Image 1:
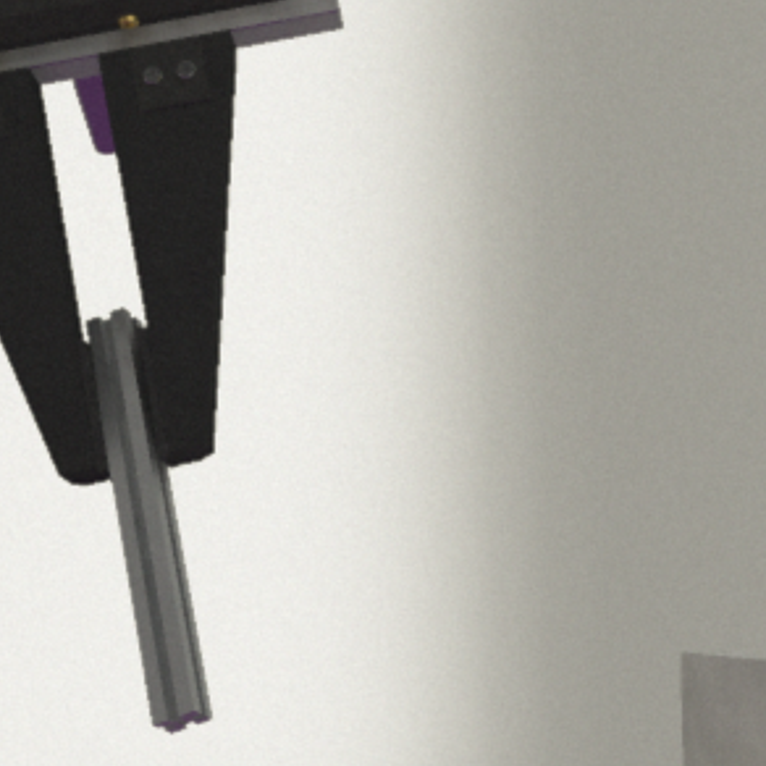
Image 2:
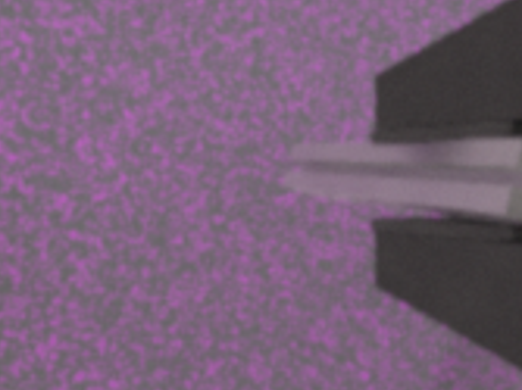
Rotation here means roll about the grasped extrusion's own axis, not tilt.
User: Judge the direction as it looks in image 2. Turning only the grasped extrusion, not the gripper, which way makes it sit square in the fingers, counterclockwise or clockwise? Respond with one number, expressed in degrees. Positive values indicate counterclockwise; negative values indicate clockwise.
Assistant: +15
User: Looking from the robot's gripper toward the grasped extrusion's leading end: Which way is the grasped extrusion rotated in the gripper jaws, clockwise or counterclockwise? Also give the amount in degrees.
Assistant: 15° clockwise
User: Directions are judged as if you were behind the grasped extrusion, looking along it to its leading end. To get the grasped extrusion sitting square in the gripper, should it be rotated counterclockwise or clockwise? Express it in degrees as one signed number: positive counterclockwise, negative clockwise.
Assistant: +15
